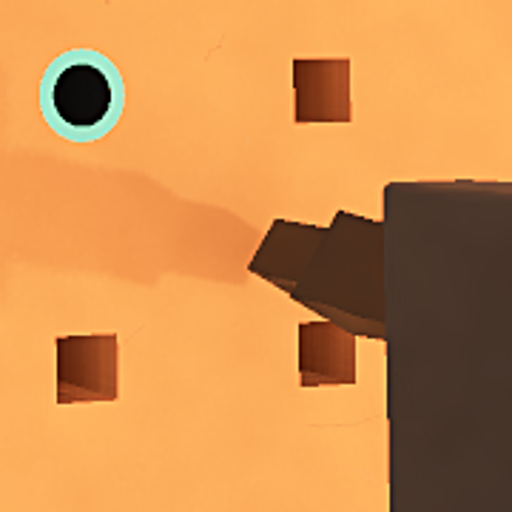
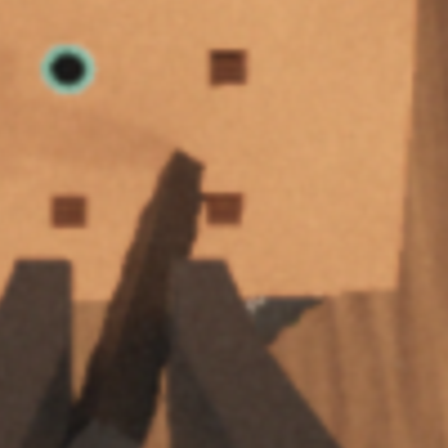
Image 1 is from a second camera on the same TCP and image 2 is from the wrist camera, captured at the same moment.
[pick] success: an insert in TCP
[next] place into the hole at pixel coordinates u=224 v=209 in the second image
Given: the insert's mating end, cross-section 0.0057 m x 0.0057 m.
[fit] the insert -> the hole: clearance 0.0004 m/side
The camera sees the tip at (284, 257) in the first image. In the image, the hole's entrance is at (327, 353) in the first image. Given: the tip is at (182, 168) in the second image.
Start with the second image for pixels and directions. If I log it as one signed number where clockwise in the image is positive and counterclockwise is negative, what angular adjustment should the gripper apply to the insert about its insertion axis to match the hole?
-32°

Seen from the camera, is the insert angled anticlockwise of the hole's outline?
No

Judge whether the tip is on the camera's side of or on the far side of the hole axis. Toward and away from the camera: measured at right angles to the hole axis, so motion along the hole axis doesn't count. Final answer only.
camera's side

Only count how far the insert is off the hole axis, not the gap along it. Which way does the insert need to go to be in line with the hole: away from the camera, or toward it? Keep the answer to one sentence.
It needs to go away from the camera.

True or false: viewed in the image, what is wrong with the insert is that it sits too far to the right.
False

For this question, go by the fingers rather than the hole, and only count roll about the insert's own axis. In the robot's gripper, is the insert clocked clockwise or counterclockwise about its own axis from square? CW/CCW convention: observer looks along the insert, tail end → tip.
clockwise
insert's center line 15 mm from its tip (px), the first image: (350, 273)
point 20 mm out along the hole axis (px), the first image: (455, 382)
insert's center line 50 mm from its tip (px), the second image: (138, 323)
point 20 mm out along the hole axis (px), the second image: (236, 264)
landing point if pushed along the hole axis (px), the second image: (181, 157)
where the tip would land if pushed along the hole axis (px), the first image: (258, 254)

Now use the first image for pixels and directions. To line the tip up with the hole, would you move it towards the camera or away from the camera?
away

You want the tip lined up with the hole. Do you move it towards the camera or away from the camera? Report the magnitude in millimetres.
away, 9.6 mm
